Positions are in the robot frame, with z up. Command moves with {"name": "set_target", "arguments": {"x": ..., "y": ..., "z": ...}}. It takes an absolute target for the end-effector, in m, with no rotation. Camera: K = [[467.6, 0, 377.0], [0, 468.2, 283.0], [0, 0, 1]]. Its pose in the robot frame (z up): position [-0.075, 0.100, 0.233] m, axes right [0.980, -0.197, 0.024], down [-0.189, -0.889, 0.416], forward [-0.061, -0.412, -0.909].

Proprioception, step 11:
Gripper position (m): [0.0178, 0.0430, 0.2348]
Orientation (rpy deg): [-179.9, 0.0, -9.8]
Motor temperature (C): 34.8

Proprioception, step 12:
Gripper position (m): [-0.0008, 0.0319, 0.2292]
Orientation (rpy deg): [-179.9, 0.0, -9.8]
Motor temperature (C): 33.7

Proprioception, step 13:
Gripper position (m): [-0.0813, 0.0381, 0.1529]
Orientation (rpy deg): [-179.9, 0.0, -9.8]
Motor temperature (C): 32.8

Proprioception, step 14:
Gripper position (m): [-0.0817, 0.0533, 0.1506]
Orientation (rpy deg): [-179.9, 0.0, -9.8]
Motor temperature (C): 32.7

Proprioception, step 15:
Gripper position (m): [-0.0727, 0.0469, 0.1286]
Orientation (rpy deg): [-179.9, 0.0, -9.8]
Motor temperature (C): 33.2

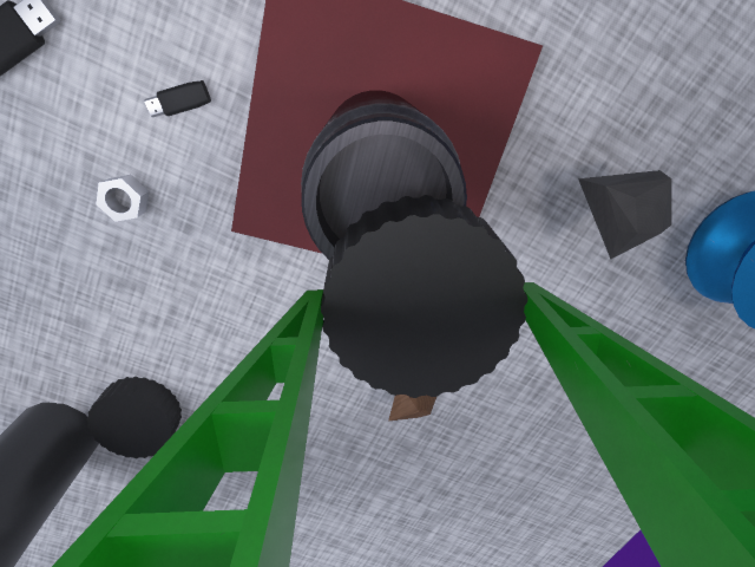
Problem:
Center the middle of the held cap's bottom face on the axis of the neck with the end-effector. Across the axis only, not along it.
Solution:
{"name": "set_target", "arguments": {"x": -0.0771, "y": 0.0690, "z": 0.1286}}
